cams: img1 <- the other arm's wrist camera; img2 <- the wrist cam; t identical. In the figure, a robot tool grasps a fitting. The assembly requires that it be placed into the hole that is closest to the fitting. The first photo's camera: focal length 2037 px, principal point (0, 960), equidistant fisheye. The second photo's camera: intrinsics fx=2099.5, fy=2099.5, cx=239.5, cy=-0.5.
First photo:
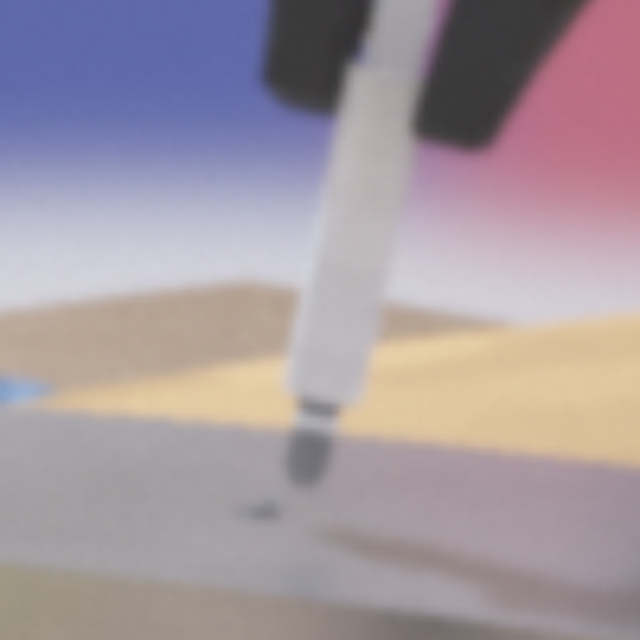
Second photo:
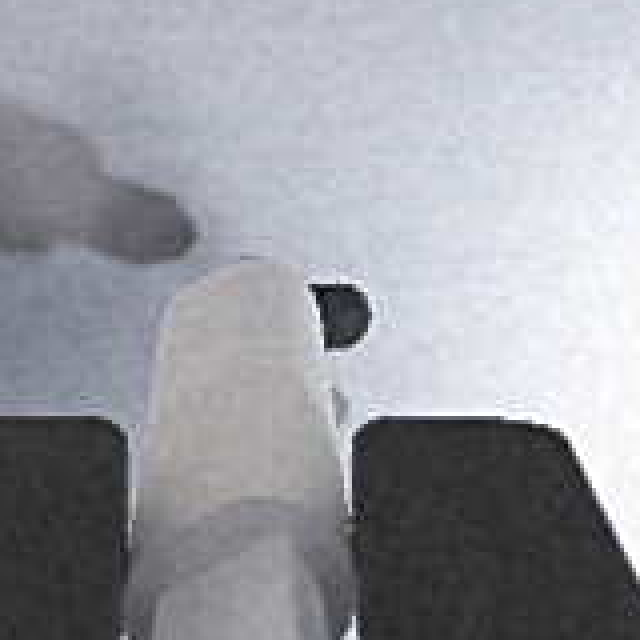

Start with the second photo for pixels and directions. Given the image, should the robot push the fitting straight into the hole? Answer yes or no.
No. Swing the fitting's back end 11° right, pivoting on its tip. Twist it 29° clockwise, as seen from its back end. Shift the fitting 0.0050 m right and 0.0028 m down in the image. Then push it straight in.

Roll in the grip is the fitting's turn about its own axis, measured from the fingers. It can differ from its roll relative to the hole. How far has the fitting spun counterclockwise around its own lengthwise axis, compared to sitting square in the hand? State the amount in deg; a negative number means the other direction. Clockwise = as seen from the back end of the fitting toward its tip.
+30

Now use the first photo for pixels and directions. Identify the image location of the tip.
(301, 484)

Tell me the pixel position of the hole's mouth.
(257, 512)

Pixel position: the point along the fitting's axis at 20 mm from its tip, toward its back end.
(349, 265)

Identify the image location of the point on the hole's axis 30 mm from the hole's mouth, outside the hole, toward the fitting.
(260, 181)

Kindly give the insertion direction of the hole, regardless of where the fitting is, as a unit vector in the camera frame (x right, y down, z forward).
[0.02, 0.89, 0.45]

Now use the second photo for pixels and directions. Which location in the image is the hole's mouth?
(327, 317)

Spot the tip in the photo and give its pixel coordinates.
(239, 281)

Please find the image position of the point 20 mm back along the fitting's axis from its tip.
(239, 415)

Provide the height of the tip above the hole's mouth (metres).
0.0037

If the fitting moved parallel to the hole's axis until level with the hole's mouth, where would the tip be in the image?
(225, 265)

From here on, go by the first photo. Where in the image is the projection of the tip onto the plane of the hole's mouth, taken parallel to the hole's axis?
(300, 525)

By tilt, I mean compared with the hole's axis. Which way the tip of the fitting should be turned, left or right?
It should be turned to the right.

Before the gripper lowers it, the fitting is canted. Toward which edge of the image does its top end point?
Right

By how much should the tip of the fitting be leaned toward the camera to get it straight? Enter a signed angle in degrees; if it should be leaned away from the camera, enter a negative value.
2°
